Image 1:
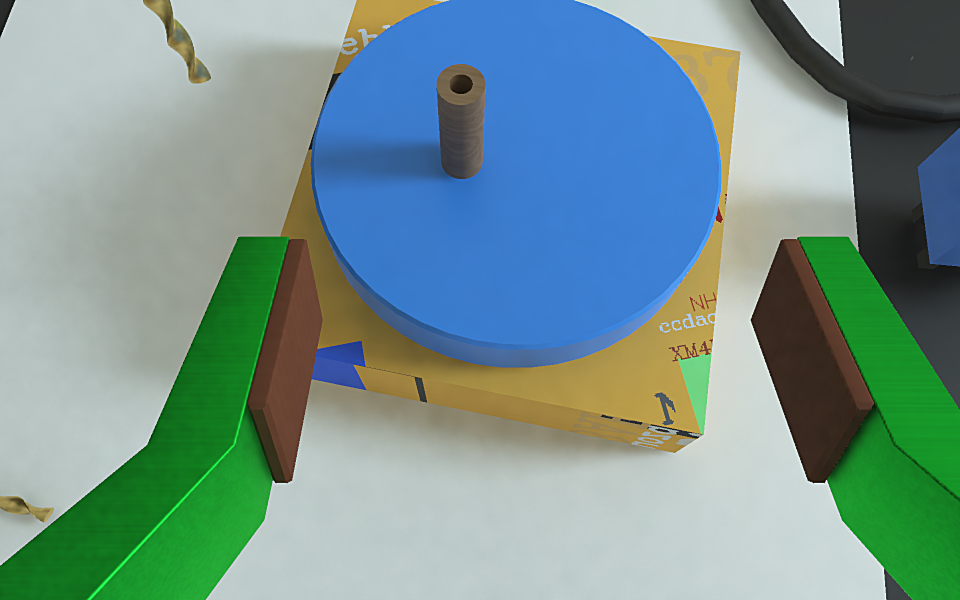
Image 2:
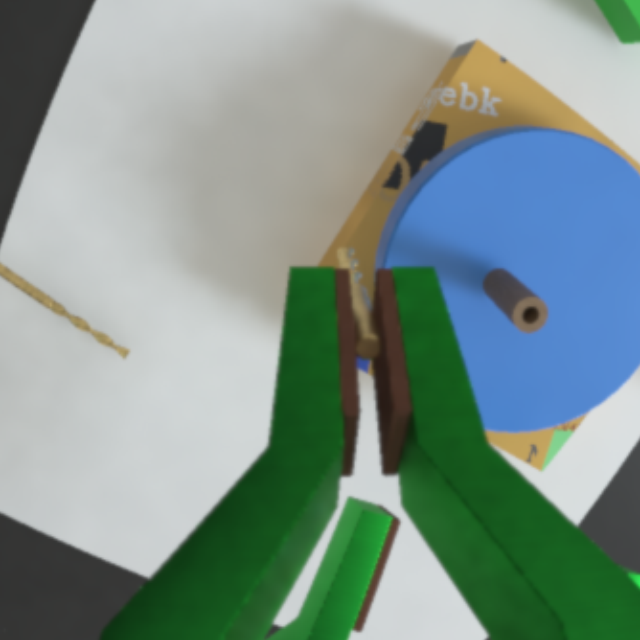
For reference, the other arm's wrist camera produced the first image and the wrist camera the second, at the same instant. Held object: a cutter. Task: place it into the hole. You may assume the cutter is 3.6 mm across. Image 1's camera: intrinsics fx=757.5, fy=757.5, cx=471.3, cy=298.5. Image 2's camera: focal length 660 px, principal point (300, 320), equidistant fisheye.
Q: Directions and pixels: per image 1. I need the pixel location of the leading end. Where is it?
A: (200, 79)
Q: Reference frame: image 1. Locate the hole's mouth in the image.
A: (460, 84)
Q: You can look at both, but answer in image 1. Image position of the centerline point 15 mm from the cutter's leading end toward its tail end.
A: (165, 16)
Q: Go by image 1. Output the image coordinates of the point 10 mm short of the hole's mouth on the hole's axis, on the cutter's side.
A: (460, 44)
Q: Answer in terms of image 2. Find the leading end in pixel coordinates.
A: (345, 251)
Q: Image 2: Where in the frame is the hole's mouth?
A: (530, 315)
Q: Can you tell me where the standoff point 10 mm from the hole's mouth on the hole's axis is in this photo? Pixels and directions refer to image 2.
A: (546, 330)
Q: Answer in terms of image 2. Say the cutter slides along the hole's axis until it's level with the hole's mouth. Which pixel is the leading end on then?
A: (345, 249)
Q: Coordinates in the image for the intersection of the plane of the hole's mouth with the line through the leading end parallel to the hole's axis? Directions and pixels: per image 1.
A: (204, 86)
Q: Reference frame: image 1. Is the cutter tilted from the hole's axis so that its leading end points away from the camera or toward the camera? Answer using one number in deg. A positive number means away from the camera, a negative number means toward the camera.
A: 0
